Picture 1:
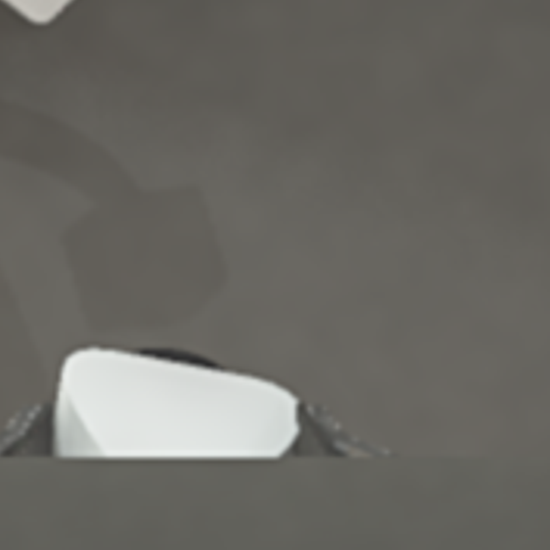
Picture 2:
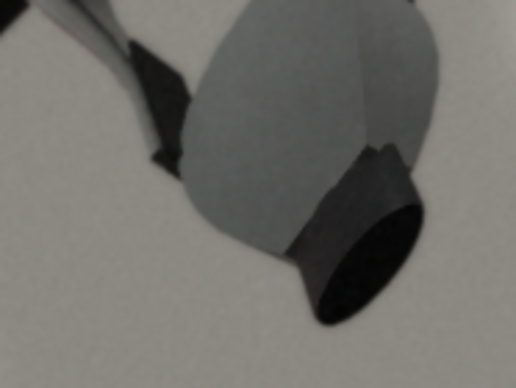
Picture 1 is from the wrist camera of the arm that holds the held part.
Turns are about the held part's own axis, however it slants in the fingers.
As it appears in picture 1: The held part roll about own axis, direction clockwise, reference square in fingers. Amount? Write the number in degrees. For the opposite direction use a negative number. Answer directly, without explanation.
11

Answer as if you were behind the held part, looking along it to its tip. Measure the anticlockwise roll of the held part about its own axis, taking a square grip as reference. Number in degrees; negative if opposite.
-11

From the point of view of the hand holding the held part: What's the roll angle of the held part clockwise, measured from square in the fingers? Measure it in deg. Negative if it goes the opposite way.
11
